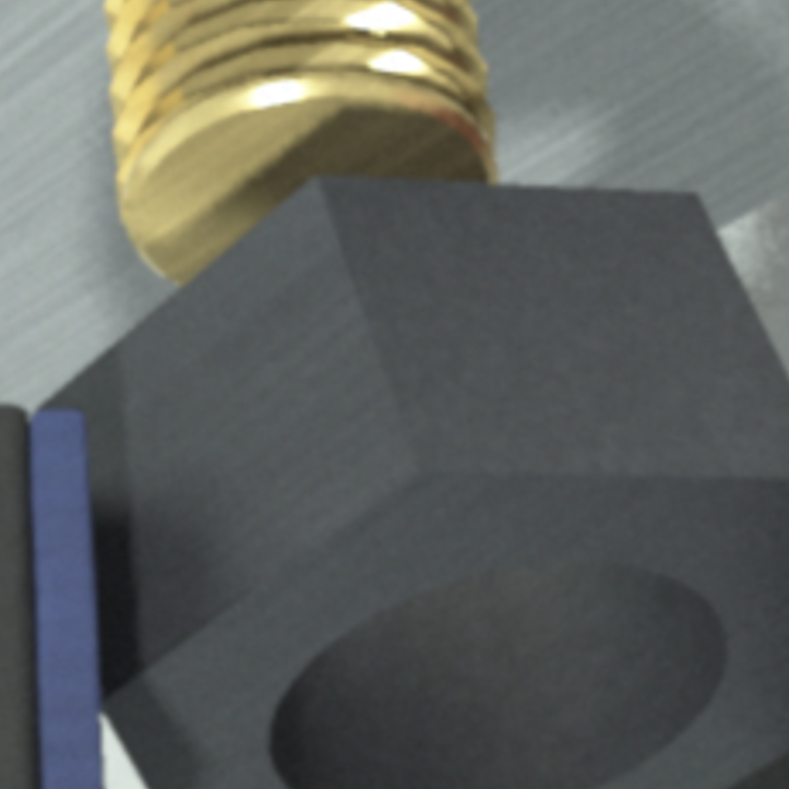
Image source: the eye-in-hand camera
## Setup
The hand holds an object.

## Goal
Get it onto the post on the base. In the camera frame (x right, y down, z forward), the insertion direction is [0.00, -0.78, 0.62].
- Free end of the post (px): (311, 210)
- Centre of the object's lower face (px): (396, 411)
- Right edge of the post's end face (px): (490, 186)
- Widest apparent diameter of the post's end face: 356 px
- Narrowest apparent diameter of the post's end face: 214 px
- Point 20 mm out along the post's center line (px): (354, 550)
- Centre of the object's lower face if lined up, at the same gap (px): (333, 386)
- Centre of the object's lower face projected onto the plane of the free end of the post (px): (371, 236)
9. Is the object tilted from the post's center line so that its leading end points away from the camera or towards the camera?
Away
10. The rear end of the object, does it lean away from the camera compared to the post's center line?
No
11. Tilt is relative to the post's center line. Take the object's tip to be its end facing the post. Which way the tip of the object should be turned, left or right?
It should be turned to the right.
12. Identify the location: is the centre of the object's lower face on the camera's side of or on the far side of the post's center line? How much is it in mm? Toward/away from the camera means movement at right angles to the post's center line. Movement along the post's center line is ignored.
2.9 mm to the far side
